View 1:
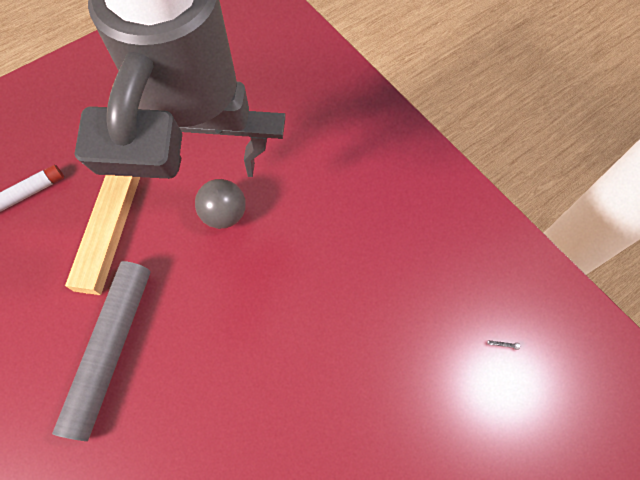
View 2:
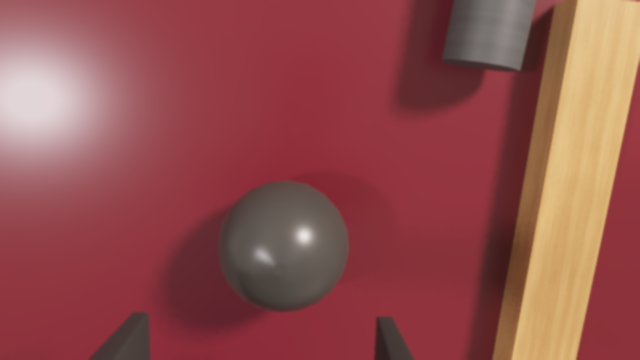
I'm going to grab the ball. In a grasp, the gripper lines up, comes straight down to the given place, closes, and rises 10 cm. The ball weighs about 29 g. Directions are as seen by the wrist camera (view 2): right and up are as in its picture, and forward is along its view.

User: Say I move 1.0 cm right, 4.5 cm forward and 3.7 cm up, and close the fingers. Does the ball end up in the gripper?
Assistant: No

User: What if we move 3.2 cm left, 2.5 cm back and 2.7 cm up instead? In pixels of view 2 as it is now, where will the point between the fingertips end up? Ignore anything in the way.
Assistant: (89, 245)

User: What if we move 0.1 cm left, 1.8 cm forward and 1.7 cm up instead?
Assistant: (267, 260)

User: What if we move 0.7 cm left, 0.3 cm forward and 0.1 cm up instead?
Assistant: (237, 332)

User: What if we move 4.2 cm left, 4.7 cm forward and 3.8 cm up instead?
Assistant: (159, 187)

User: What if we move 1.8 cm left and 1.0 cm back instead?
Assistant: (179, 352)
